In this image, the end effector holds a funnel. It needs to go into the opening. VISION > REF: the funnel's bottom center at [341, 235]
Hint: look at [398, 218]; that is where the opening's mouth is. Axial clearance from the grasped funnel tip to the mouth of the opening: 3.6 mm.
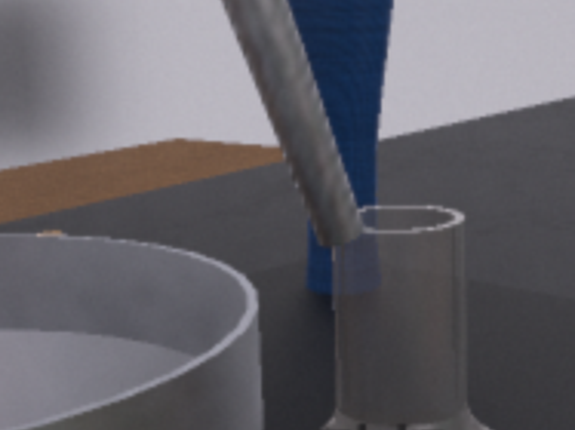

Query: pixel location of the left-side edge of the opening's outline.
[341, 219]
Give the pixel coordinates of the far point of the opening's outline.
[396, 207]
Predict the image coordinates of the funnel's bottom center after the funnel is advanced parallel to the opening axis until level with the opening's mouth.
[342, 261]
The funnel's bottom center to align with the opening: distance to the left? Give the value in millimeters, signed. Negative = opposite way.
-8.2
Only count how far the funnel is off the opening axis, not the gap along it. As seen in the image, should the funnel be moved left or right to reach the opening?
Right
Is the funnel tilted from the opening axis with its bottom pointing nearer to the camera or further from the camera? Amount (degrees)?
Further, 11°
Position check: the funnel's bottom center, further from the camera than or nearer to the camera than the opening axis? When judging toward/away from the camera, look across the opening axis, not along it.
Nearer
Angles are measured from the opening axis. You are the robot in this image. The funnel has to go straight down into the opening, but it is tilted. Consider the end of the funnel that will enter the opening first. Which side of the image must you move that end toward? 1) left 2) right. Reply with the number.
1
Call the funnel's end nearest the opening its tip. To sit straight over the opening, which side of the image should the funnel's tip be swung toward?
Left
